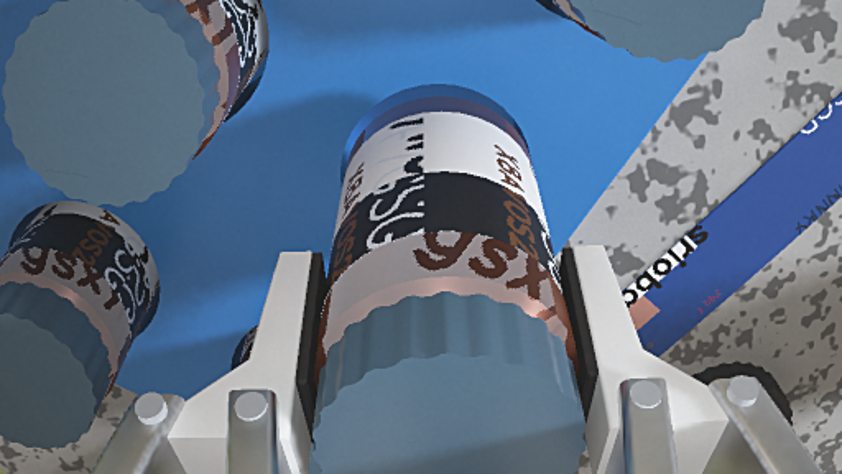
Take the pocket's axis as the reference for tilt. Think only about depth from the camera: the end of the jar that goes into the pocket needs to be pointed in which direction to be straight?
Away from the camera
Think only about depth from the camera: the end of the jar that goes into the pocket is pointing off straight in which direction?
Toward the camera
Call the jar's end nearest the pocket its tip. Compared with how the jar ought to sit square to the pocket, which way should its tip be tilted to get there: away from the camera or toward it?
Away from the camera
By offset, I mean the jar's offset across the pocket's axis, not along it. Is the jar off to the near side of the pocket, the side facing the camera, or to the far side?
near
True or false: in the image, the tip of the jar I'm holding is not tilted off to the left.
True
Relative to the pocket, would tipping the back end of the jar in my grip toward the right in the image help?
Yes
